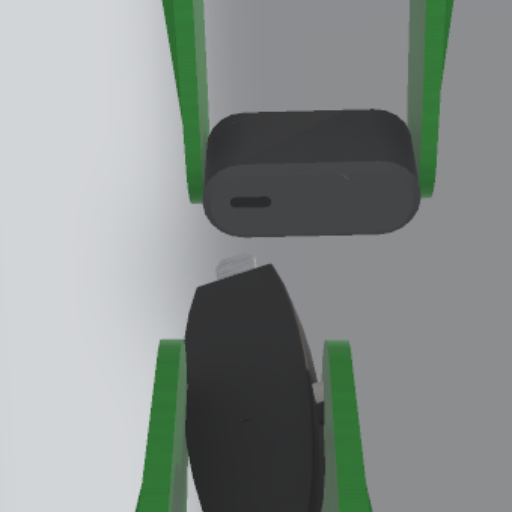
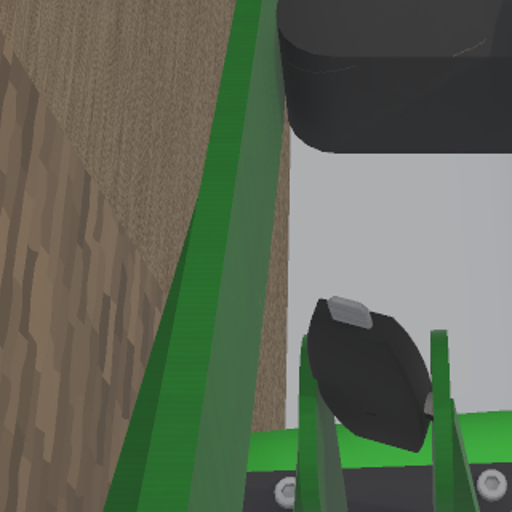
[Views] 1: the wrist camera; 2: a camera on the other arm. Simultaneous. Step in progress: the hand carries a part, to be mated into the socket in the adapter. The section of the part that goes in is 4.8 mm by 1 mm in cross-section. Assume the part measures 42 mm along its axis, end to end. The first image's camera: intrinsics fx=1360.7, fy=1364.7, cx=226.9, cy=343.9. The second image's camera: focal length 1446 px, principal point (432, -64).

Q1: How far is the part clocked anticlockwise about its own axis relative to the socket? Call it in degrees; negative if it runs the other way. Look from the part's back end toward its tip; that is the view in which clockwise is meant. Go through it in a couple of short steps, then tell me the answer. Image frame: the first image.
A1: Across its tip, its midline runs from (220, 262) to (249, 252)
Matched to the socket, that would run from (219, 258) to (250, 256)
So it's rolled about 18° anticlockwise
So: 18
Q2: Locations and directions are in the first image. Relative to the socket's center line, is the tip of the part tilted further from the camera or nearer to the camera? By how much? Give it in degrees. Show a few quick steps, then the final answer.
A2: Tip at (234, 257)
30 mm back along its center line: (256, 447)
If it were straight, that would be at (228, 423)
The difference has a component of 24.5 px further from the camera
At about 7.75 px/mm, that's 24.5 / 7.75 = 3.2 mm
Its back end leans asin(3.2 / 30) = 6° that way, so its tip points nearer to the camera
So: 6° nearer
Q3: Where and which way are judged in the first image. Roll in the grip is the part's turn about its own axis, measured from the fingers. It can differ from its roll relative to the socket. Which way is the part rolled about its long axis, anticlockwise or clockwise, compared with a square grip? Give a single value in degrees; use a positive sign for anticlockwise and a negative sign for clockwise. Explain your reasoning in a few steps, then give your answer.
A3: Across its tip, its midline runs from (220, 262) to (249, 252)
Square in the fingers, that would run from (219, 258) to (250, 256)
So it's rolled about 19° anticlockwise
So: 19
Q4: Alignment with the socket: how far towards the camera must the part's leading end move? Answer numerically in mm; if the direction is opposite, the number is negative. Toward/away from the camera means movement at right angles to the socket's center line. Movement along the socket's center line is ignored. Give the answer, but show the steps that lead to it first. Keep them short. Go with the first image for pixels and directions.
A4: The first image: tip at (234, 257), socket at (250, 202)
The second image: tip at (346, 302), socket at (352, 118)
Let g be the gap along the axis, d the offset away from the first image's camera, and s the offset to the right in the first image
s ≈ -1.7 mm
In the first image it looks 6.4 mm out along the axis: 0.51 g + 0.86 d + 0.01 s = 6.4
In the second image it looks 19.8 mm out along the axis: 0.61 g - 0.8 d + 0.02 s = 19.8
Solving: g = 23.8 mm, d = -6.6 mm
So: -6.6
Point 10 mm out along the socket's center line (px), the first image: (249, 242)
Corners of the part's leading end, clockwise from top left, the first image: (219, 260), (248, 250), (250, 255), (221, 264)
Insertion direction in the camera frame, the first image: [0.03, -0.59, 0.80]
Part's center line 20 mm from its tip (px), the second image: (369, 370)
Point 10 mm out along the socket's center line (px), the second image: (356, 176)
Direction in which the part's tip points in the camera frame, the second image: [-0.09, -0.61, -0.79]
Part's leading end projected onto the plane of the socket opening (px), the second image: (336, 174)
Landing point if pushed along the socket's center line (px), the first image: (239, 157)
